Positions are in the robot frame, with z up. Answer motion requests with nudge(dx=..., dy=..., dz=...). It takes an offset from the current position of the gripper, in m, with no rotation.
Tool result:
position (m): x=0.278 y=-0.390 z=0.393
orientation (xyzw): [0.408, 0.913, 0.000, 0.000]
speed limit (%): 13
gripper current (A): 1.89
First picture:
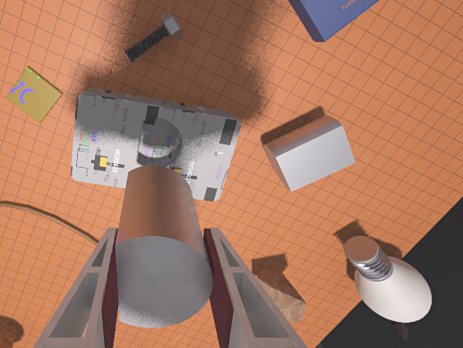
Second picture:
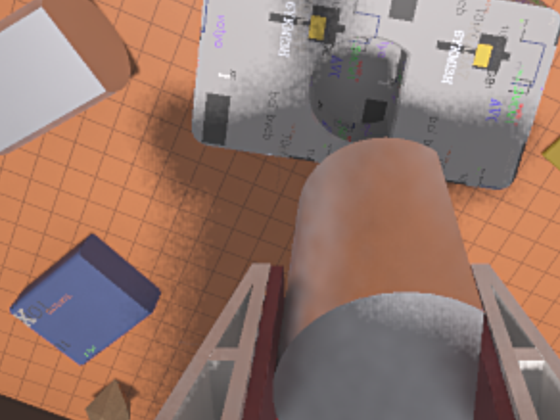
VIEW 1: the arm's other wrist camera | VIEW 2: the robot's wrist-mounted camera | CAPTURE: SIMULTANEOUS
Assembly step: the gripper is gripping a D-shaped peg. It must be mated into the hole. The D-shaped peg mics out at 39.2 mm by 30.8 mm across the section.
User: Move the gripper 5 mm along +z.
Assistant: nudge(dx=0.000, dy=0.000, dz=0.005)
